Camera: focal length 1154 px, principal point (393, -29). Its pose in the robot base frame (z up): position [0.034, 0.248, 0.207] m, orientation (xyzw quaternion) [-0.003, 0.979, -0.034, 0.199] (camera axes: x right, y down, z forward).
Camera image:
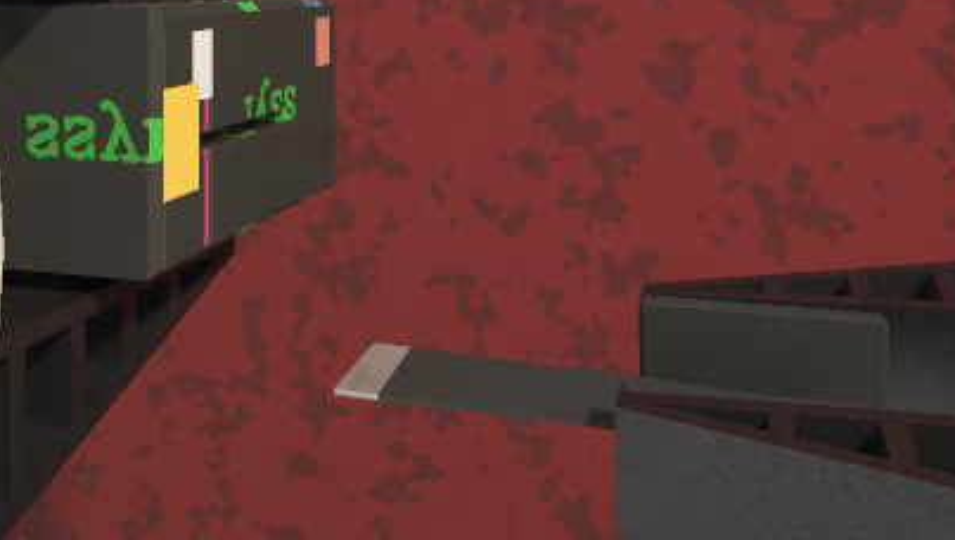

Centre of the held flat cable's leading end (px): (355, 366)
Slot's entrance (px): (247, 128)
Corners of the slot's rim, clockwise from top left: (201, 135), (285, 110), (285, 123), (201, 150)
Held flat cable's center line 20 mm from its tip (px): (561, 392)
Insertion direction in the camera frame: [-0.96, 0.00, 0.29]
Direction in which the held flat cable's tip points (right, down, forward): [-0.98, -0.06, 0.17]
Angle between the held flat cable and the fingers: 8°
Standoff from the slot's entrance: 12 mm
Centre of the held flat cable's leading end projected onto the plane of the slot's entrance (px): (245, 354)
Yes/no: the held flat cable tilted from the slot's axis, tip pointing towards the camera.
Yes
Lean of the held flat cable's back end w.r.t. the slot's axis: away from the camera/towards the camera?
Away
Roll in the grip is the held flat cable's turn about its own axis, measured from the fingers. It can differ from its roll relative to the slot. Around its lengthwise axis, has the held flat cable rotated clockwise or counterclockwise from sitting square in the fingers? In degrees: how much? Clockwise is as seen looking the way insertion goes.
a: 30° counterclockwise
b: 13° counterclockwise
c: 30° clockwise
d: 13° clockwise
d
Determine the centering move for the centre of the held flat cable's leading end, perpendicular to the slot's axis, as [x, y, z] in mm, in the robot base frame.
[-0.1, -22.6, 1.3]
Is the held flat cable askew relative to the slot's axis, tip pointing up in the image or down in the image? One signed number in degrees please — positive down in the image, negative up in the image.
-2
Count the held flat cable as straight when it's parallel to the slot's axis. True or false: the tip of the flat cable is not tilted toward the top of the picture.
False
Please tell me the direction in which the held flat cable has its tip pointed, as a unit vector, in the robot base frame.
[0.97, -0.06, 0.23]
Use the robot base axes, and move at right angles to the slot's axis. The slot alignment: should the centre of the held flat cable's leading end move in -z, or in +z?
+z
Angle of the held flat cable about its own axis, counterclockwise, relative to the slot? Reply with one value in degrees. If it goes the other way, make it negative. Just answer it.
-6
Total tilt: 8°
